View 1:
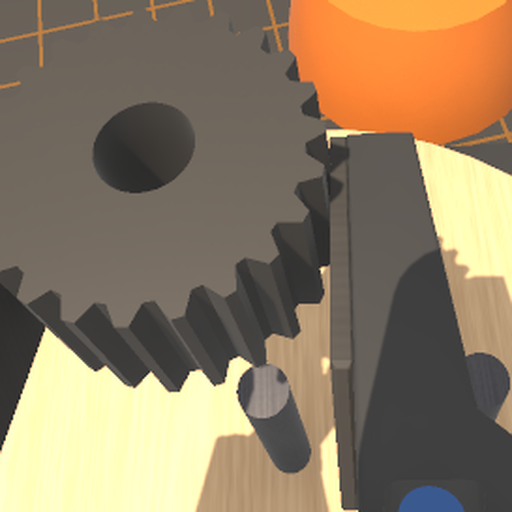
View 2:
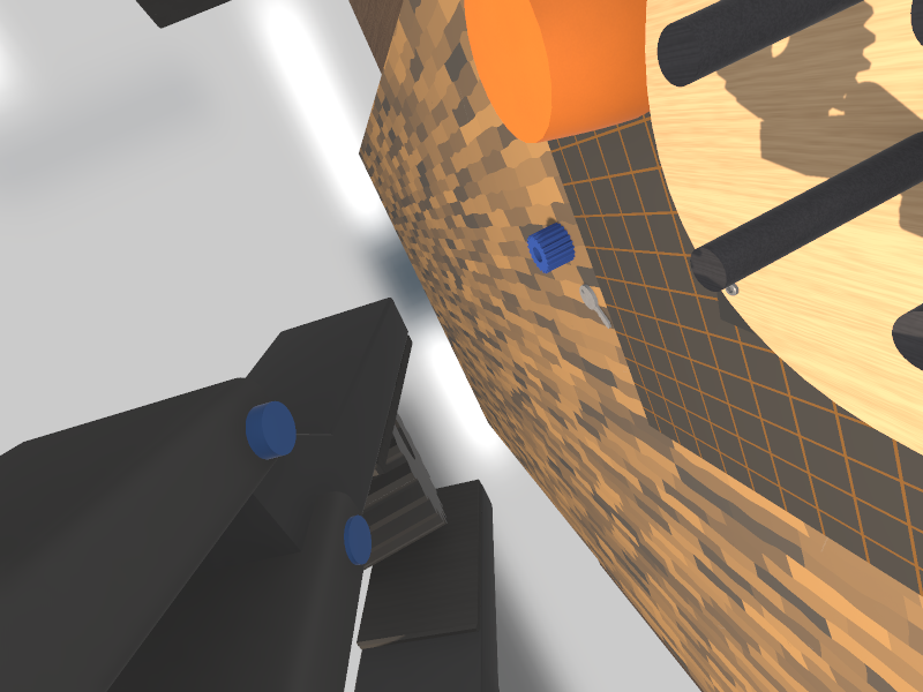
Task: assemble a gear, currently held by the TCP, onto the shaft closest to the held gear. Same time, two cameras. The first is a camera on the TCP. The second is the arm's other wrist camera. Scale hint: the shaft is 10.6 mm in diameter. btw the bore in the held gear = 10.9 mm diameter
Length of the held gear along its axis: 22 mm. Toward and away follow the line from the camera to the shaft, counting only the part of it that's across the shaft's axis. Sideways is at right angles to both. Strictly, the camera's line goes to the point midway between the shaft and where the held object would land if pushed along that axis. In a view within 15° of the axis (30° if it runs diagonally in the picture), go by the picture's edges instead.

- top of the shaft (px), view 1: (262, 390)
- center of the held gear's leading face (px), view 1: (187, 235)
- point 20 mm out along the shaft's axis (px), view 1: (249, 361)
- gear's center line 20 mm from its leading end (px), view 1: (148, 156)
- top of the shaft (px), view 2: (707, 270)
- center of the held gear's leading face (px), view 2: (402, 435)
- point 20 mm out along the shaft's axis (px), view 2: (630, 311)
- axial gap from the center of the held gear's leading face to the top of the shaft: 74.8 mm
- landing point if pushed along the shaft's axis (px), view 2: (707, 272)
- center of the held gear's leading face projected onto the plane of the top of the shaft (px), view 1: (259, 389)
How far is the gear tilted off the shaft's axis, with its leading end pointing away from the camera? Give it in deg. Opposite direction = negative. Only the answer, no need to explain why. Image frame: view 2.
-1
